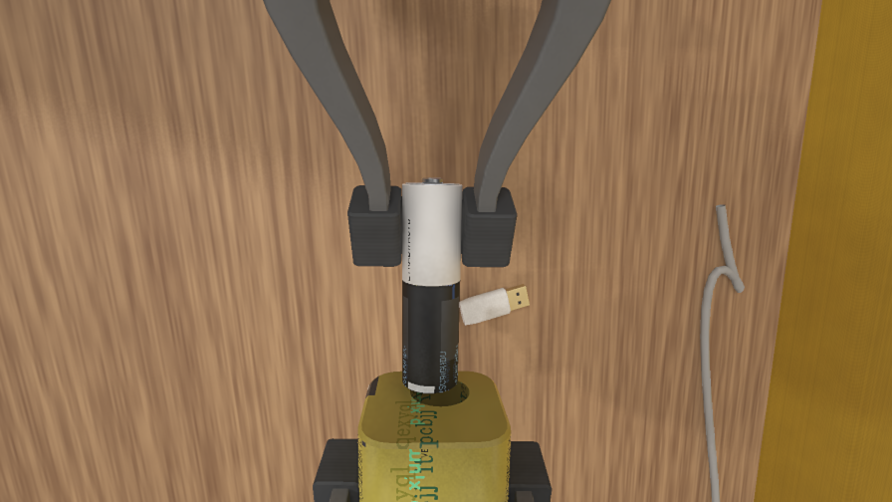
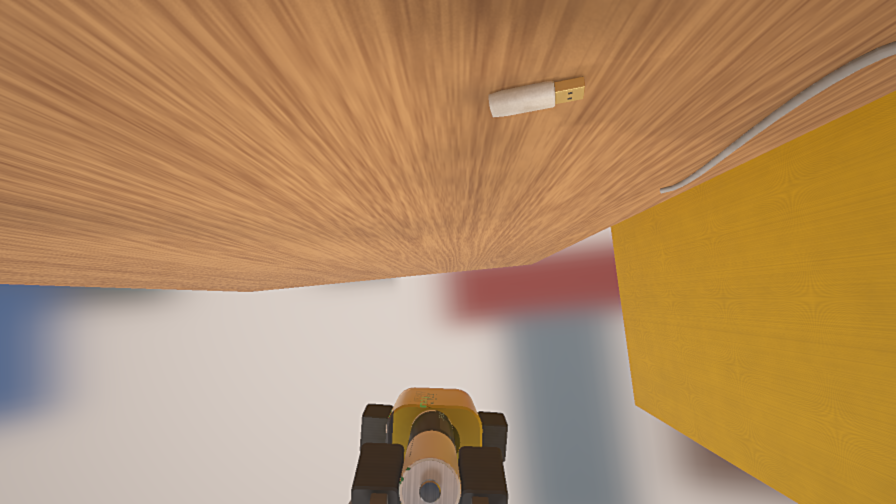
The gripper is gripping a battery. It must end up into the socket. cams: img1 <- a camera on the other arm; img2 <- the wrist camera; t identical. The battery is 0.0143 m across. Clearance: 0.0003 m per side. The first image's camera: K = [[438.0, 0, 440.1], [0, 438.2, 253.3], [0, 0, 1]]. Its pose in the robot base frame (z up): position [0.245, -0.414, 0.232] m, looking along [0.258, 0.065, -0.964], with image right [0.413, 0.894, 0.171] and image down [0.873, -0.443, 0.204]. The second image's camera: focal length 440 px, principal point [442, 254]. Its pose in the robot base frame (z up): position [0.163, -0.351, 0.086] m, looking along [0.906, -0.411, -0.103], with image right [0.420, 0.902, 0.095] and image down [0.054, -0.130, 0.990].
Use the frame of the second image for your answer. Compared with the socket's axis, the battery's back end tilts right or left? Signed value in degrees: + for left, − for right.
-0.1
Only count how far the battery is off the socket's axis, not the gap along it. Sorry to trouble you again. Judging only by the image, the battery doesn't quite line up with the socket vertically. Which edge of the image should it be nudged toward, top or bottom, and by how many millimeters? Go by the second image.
Bottom, 3.7 mm
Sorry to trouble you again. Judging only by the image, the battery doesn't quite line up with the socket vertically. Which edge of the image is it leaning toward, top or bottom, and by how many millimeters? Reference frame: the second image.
Top, 3.7 mm
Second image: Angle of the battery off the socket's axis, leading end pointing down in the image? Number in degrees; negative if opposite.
-0.1
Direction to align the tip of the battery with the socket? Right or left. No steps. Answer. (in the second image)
right
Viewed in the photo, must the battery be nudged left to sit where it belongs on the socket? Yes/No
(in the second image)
No
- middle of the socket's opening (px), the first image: [439, 391]
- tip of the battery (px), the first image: [429, 380]
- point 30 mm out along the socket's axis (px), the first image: [441, 273]
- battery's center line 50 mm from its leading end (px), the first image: [432, 183]
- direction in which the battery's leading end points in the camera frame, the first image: [-0.02, 0.98, 0.18]
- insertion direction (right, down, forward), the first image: [-0.01, 0.98, 0.18]
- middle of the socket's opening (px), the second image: [438, 441]
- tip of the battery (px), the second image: [432, 431]
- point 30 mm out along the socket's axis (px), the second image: [439, 473]
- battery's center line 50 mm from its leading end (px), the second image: [430, 490]
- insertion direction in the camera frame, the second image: [-0.01, 0.13, 0.99]
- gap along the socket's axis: 0.9 mm
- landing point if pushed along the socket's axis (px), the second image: [432, 430]
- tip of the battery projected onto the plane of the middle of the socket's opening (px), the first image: [429, 384]
